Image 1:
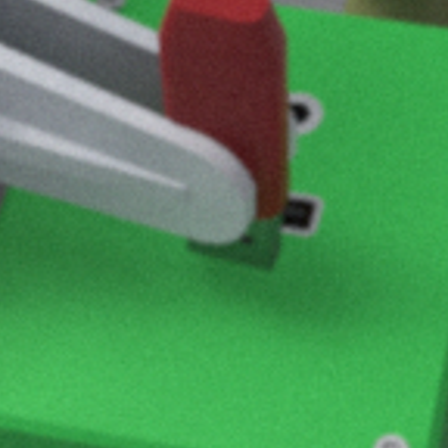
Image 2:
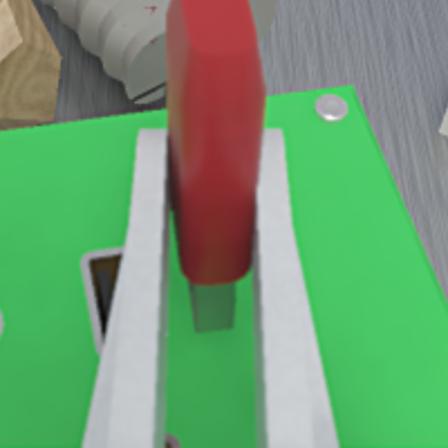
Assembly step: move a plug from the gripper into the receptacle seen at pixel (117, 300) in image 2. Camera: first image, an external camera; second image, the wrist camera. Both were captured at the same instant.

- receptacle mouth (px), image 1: (268, 209)
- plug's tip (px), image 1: (234, 249)
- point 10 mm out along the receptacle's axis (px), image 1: (265, 164)
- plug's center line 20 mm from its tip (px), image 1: (228, 149)
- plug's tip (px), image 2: (207, 285)
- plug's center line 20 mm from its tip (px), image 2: (210, 183)
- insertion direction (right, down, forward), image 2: [-0.08, 0.71, 0.70]
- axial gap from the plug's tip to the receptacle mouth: 3.7 mm
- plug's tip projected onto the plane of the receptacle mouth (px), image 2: (204, 302)
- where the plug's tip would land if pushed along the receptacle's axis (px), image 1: (236, 265)

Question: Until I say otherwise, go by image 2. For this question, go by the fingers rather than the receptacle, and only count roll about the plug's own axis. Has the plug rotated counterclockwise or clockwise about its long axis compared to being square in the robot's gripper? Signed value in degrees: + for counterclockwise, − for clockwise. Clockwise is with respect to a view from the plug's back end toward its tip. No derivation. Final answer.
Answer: 9

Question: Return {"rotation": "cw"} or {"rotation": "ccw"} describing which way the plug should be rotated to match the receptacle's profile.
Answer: {"rotation": "ccw"}

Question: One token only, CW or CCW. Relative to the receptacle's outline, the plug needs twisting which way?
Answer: CCW

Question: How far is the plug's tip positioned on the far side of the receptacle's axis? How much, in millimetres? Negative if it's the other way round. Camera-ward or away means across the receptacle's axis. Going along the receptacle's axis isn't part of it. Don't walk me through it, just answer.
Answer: 0.8

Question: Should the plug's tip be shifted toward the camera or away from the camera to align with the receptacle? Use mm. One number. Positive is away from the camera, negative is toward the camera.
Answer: -0.8

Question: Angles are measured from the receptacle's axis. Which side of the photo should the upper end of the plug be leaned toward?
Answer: The right.

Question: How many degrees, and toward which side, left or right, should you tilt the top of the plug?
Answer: 4 degrees, right

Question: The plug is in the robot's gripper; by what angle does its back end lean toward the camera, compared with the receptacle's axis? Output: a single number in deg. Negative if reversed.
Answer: 1

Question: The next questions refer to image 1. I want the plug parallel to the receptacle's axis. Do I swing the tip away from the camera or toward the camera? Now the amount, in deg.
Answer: 3° away

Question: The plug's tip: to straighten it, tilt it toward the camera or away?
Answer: Away, by 3°.
